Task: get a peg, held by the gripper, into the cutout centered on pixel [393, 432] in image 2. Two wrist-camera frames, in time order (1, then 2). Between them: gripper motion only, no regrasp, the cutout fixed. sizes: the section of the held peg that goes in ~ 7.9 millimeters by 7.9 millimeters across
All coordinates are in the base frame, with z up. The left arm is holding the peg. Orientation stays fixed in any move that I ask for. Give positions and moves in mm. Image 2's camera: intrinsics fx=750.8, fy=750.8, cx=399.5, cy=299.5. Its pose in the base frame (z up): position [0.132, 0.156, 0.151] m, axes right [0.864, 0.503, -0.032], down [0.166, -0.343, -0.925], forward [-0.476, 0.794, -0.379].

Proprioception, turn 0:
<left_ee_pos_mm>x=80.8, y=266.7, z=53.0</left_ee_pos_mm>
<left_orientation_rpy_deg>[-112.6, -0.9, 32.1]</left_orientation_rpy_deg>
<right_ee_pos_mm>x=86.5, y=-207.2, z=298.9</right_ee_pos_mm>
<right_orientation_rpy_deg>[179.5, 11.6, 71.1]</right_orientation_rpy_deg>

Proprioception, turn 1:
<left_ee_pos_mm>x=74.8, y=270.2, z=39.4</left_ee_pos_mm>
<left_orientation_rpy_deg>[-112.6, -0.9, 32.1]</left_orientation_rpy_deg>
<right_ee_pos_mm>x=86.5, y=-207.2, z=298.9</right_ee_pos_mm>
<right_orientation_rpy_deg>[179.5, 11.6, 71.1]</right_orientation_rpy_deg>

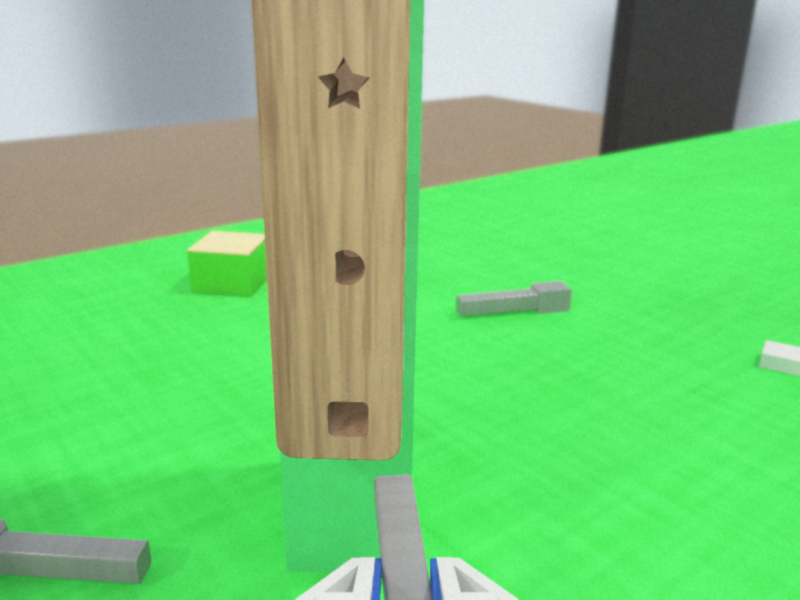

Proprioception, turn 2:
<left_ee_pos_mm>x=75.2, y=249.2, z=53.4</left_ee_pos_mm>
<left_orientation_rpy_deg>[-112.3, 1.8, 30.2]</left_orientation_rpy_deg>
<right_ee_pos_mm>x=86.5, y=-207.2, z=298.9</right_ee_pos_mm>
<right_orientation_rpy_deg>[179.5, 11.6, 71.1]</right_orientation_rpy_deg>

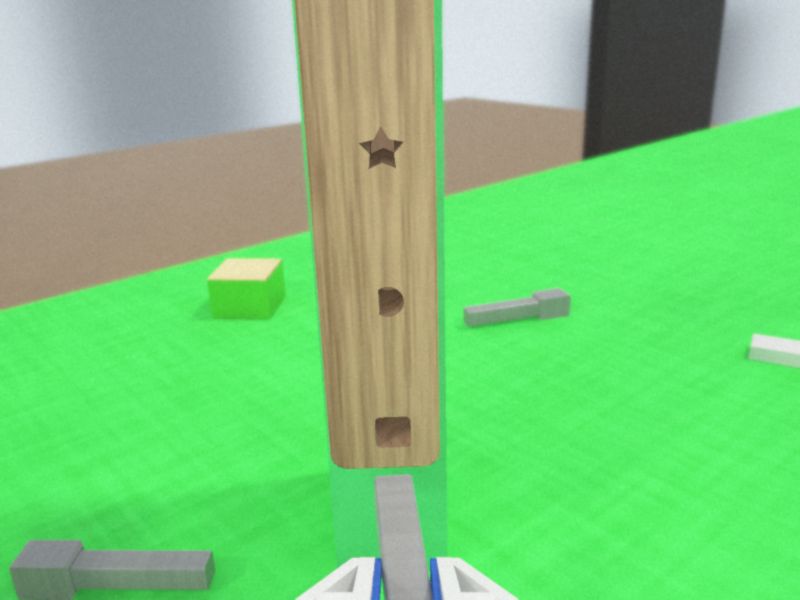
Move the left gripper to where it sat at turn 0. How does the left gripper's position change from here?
x=5.6, y=17.5, z=-0.4
